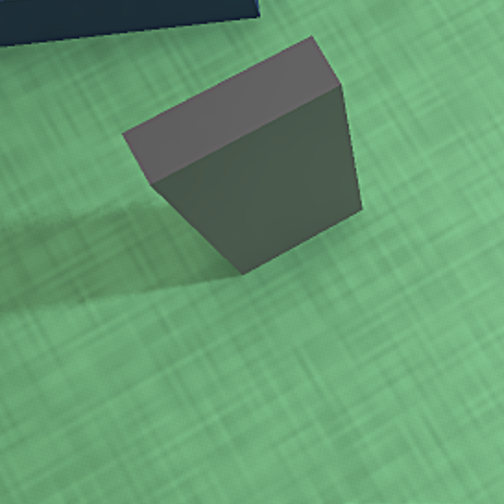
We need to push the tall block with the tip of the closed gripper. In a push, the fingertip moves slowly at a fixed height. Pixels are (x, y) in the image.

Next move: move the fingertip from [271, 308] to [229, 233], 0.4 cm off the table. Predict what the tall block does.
It slides, and turns clockwise by about 30° (seen from above).
